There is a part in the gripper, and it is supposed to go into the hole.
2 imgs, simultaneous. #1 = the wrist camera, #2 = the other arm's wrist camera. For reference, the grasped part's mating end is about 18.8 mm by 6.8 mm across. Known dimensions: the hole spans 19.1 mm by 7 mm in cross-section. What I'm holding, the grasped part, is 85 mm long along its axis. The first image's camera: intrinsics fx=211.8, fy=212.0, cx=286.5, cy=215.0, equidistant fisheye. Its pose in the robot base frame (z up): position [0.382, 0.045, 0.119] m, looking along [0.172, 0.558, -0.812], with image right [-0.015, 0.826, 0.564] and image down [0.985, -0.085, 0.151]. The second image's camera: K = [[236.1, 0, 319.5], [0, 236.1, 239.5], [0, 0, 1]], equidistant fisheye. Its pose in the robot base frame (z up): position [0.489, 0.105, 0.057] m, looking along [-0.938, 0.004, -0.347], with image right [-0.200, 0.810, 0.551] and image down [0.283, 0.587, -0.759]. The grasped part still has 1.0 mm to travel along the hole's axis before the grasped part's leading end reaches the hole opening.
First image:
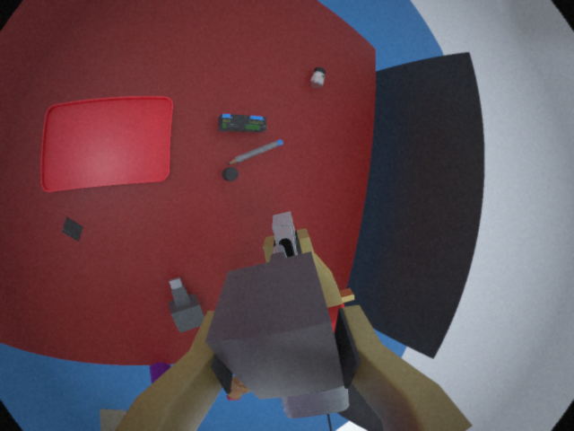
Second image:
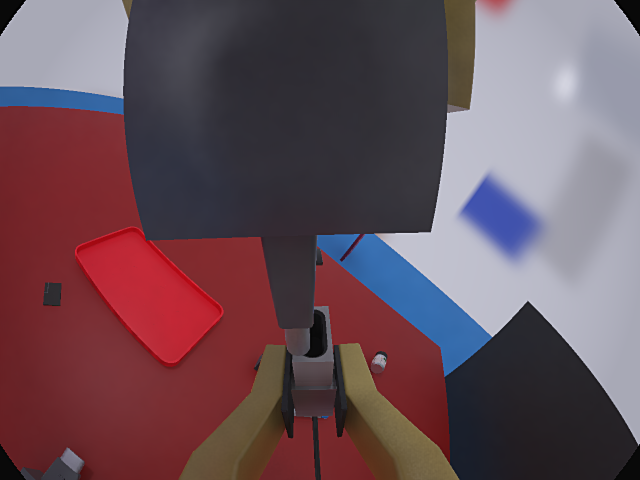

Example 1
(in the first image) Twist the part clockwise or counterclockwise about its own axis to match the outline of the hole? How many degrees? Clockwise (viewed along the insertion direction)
clockwise, 2.4 degrees

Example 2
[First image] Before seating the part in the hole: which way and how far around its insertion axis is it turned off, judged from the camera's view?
counterclockwise 2.4°

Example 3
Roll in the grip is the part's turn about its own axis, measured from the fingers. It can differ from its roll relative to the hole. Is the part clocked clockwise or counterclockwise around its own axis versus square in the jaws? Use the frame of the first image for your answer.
counterclockwise

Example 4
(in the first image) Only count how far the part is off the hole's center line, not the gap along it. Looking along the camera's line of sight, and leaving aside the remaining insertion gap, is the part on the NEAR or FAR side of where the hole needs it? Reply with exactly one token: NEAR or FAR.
FAR

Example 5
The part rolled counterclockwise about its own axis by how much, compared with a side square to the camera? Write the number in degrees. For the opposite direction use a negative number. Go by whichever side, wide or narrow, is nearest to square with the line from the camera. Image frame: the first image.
14.0

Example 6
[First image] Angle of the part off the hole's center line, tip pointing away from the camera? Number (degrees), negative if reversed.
0.0

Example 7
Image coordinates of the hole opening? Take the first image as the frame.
(287, 252)

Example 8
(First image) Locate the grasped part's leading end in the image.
(281, 255)

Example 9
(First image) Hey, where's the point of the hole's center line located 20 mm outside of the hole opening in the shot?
(288, 268)

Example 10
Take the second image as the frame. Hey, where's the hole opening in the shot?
(312, 331)

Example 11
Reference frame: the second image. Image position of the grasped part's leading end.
(298, 332)

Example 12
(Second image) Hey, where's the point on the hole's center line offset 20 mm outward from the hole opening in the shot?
(311, 281)

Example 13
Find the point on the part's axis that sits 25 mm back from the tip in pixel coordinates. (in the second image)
(293, 265)

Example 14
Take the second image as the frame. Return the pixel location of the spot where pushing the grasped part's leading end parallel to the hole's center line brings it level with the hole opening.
(298, 334)

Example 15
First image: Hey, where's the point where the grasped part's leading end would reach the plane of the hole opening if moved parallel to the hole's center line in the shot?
(281, 255)

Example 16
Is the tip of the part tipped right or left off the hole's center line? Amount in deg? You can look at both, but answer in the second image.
0.0 degrees

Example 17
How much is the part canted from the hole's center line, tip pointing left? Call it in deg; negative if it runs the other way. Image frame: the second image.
0.0
